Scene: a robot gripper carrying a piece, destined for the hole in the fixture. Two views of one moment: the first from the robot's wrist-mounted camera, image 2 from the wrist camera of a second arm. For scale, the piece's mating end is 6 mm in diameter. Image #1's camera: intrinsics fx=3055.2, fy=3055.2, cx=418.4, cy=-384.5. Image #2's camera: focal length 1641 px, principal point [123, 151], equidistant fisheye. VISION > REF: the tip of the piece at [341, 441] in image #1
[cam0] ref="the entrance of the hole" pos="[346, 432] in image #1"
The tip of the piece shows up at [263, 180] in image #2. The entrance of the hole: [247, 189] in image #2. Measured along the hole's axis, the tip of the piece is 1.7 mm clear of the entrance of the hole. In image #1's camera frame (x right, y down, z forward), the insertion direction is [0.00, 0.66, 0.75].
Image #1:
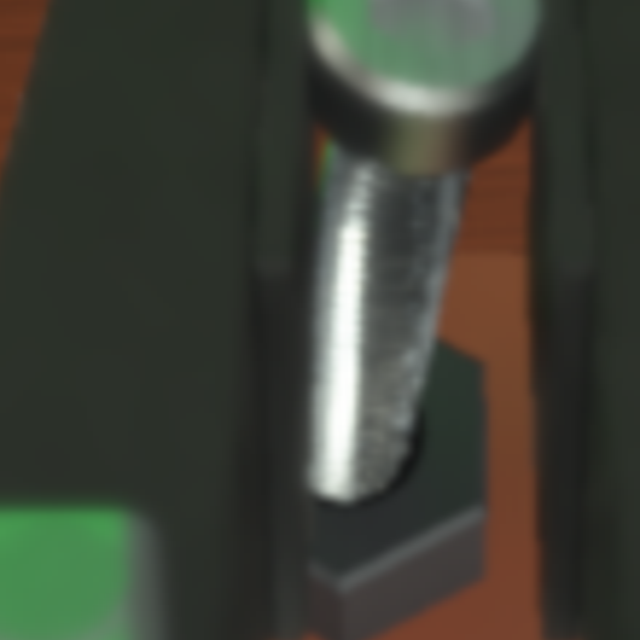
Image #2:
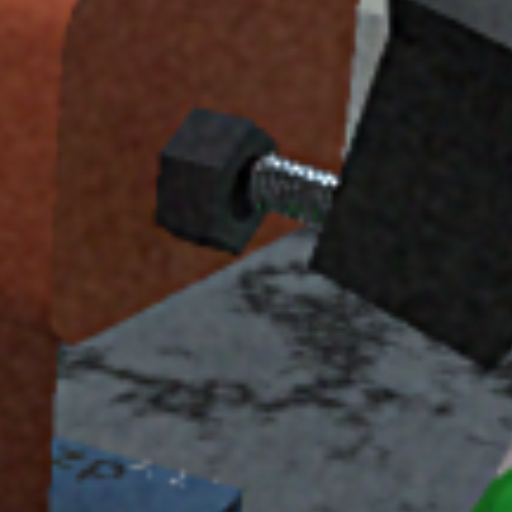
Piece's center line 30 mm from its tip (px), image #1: [416, 75]
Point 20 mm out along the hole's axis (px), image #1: [337, 212]
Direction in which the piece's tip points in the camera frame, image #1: [-0.11, 0.67, 0.73]
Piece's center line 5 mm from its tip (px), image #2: [303, 193]
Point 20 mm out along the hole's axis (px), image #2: [420, 231]
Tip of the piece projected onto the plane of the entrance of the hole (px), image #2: [249, 177]
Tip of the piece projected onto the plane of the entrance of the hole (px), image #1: [342, 458]

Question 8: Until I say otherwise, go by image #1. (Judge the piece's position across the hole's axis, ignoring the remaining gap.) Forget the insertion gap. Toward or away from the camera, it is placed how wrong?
Too much toward the camera

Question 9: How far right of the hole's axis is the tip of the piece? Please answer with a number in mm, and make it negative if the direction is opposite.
-0.2

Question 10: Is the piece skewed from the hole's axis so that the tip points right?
No

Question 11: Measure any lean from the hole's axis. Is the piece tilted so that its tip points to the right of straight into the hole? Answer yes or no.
no

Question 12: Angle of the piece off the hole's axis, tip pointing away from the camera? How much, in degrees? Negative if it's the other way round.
-1
